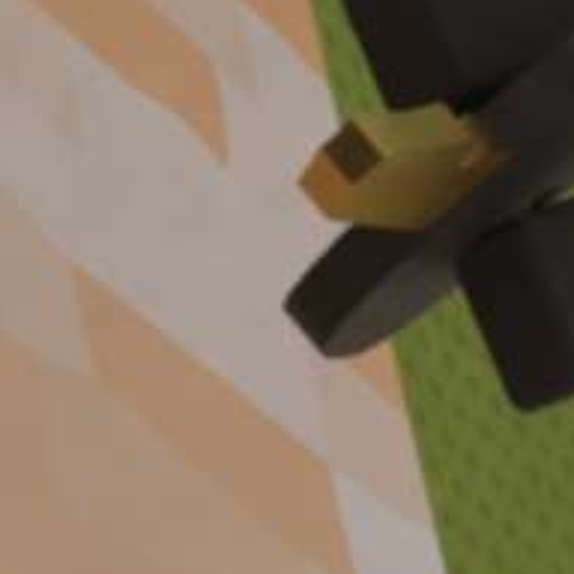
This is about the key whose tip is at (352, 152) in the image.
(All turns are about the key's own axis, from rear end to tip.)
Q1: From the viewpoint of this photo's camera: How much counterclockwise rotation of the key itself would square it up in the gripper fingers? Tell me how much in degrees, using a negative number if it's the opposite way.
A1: -18
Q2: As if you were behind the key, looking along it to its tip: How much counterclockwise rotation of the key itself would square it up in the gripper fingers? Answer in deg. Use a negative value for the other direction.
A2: +18
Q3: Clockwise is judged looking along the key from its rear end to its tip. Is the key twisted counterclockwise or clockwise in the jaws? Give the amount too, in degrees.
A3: Clockwise, 18°
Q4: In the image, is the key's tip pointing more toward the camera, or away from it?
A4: Toward
